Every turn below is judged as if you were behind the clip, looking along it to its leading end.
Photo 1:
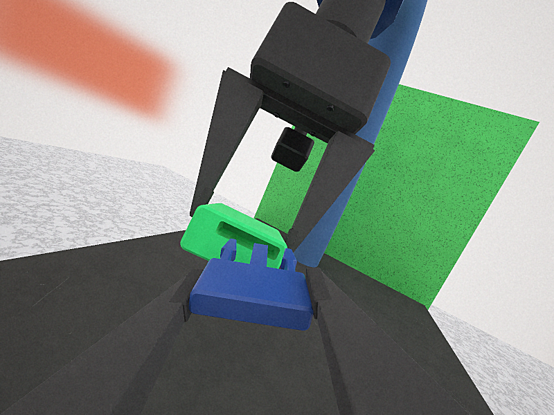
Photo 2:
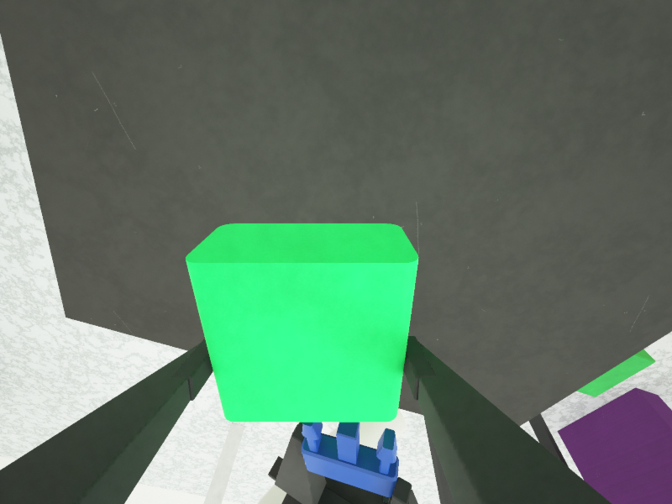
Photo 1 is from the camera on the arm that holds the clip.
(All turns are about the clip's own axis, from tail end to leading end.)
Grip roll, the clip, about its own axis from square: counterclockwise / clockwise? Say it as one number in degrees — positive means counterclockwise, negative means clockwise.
-12
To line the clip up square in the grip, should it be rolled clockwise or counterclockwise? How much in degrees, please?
12° counterclockwise
